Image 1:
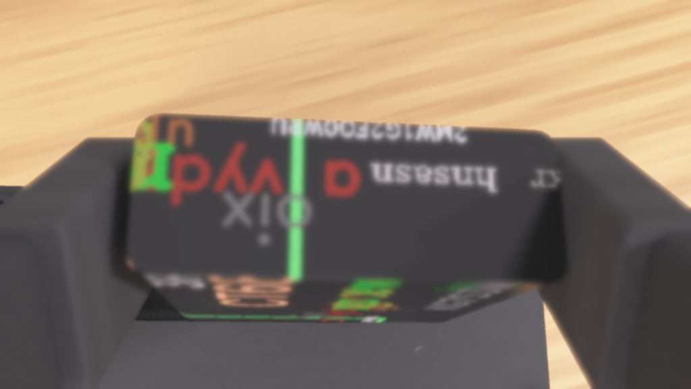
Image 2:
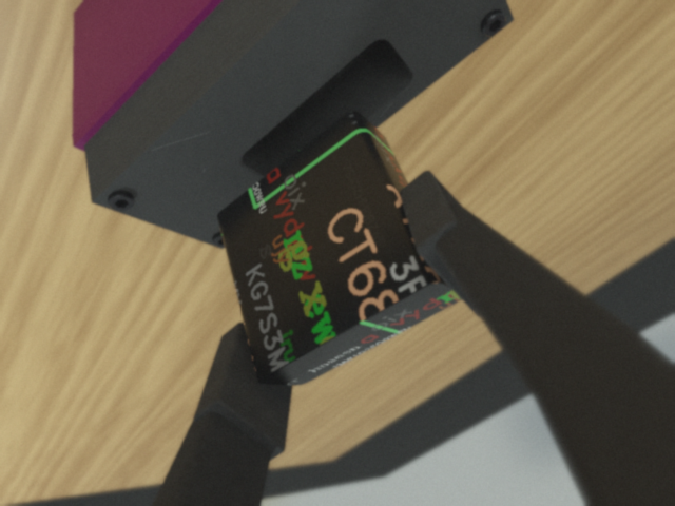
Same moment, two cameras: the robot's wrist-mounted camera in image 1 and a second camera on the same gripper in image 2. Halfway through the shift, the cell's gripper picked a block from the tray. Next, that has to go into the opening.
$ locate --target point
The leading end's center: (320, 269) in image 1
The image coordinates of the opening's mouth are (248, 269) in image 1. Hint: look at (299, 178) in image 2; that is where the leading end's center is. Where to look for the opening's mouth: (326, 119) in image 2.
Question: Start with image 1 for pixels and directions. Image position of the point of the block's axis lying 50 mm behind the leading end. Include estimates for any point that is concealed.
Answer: (353, 200)
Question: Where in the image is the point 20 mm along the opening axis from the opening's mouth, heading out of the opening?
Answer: (242, 250)
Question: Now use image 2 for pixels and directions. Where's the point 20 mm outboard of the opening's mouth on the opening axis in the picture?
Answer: (350, 168)
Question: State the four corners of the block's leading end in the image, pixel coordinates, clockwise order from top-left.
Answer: (212, 216), (354, 106), (389, 140), (257, 235)
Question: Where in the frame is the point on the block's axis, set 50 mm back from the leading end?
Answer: (357, 336)
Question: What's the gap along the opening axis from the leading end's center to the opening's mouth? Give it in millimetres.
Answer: 13.4 mm
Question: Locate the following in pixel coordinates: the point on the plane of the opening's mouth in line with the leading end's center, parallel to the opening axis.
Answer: (286, 146)
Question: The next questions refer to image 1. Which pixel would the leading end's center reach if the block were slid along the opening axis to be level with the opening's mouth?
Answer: (317, 280)
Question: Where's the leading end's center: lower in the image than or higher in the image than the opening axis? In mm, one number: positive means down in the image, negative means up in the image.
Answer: 2.1
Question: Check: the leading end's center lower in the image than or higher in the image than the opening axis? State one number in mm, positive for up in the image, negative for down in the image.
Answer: -2.1
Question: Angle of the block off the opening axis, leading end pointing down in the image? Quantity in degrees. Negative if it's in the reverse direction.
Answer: 0
